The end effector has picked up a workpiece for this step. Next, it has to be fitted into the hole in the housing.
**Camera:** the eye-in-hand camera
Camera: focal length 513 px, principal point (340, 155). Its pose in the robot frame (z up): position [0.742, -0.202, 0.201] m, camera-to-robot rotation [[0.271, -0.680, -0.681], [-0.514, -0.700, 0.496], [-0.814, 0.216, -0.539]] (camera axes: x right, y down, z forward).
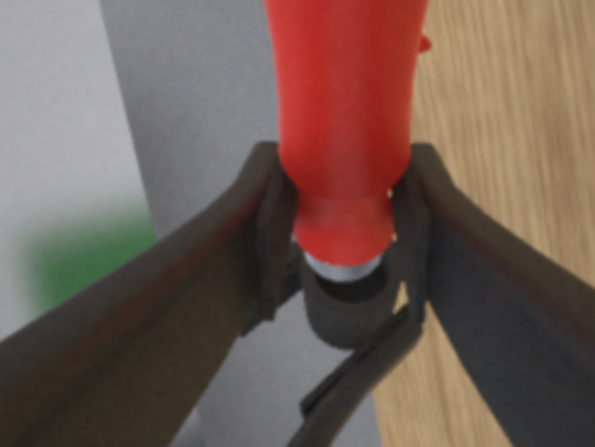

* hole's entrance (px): (352, 265)
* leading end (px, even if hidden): (343, 245)
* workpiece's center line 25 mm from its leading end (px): (344, 164)
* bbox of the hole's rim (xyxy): [312, 229, 391, 303]
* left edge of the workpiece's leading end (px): (306, 243)
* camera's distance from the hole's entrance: 10.4 cm
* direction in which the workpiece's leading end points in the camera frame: [0.00, 0.60, 0.80]
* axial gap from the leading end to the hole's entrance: 10.2 mm
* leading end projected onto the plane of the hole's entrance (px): (342, 267)

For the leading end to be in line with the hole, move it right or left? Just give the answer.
right

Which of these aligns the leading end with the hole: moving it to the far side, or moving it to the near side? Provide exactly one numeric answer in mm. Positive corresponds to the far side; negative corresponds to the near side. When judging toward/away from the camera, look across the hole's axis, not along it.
+0.7

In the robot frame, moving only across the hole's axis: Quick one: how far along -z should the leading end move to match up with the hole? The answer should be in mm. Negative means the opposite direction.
+1.8

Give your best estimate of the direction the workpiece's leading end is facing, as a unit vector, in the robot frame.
[-0.95, -0.02, -0.30]

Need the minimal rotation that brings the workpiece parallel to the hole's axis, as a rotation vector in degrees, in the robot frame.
[0, 0, -1]

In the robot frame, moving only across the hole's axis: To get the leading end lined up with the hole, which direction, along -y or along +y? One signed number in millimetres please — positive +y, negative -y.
-0.4

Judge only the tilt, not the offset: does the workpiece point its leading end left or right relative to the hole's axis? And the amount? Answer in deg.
right, 0.6°

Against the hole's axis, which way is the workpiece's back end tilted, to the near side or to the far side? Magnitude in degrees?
far side, 1.3°

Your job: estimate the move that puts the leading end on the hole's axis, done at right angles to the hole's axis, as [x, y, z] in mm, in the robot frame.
[0.6, -0.4, -1.8]
